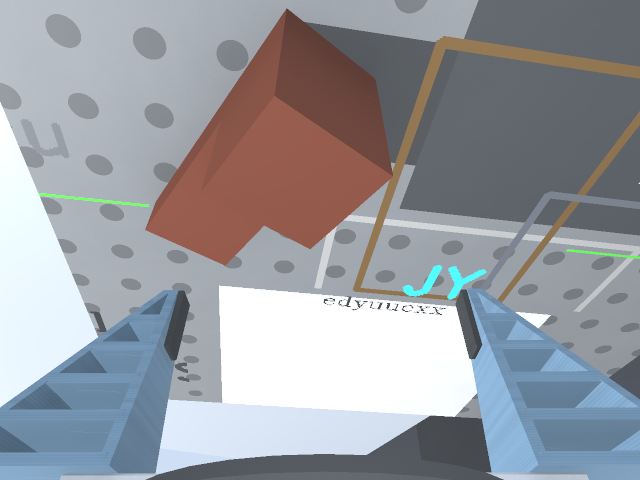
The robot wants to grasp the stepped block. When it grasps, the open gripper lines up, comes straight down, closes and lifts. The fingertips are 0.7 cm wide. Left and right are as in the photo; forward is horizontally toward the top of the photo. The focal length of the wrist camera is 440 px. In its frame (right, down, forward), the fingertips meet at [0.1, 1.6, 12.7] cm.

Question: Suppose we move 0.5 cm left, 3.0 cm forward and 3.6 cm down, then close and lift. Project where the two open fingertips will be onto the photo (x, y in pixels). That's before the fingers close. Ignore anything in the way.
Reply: [172, 137] and [437, 135]

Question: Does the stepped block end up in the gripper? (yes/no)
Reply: yes

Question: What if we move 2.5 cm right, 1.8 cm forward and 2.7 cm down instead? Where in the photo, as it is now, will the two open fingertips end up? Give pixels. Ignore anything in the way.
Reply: [276, 188] and [534, 187]

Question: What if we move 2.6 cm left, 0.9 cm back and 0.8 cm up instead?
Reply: [98, 339] and [365, 338]
